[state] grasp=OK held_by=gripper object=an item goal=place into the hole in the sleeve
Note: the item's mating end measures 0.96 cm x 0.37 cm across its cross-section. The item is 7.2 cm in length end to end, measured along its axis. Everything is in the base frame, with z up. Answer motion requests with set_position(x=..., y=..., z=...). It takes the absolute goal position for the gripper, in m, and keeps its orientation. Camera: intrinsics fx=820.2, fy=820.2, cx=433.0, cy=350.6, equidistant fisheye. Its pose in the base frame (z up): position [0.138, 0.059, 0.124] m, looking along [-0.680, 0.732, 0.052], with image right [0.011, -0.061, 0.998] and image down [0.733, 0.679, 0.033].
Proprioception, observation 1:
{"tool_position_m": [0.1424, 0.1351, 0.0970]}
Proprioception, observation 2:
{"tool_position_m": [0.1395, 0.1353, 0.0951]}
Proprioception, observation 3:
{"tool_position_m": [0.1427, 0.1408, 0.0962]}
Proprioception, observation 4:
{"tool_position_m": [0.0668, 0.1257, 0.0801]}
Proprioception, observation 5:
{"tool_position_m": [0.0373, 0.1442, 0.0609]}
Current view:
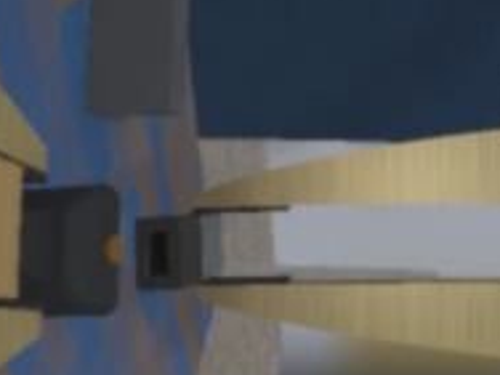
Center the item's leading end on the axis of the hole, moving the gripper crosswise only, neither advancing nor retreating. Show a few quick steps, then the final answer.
Now at [0.0373, 0.1442, 0.0609]
Move by [-0.0001, -0.0002, 0.0005]
x: 0.0373 - 0.0001 = 0.0372
y: 0.1442 - 0.0002 = 0.1440
z: 0.0609 + 0.0005 = 0.0614
=> set_position(x=0.0372, y=0.1440, z=0.0614)

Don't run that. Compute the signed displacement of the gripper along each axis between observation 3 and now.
[-0.1054, 0.0034, -0.0353]
